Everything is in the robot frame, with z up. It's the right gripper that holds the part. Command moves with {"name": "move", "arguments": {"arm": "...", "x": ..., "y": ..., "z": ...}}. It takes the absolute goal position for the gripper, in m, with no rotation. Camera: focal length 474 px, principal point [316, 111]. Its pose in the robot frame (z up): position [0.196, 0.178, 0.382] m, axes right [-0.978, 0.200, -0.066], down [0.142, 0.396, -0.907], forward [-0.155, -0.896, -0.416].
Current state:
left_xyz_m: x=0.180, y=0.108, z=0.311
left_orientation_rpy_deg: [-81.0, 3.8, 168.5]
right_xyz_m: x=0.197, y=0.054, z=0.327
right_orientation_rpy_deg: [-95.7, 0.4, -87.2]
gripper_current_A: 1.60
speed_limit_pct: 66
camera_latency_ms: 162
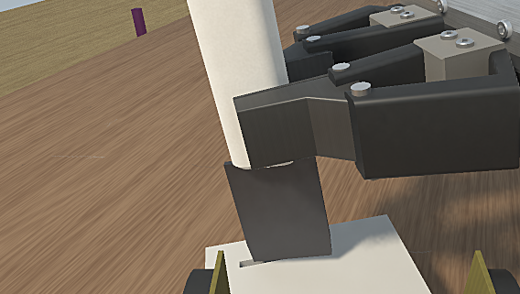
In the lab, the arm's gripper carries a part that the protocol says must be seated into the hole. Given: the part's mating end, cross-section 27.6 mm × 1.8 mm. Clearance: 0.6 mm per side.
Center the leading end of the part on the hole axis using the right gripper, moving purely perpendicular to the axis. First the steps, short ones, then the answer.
Now at x=0.197, y=0.054, z=0.327
Move by x=0.003, y=-0.004, z=0.000
x: 0.197 + 0.003 = 0.200
y: 0.054 - 0.004 = 0.050
z: 0.327 + 0.000 = 0.327
Answer: {"name": "move", "arguments": {"arm": "right", "x": 0.200, "y": 0.050, "z": 0.327}}
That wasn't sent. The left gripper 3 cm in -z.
{"name": "move", "arguments": {"arm": "left", "x": 0.180, "y": 0.108, "z": 0.281}}
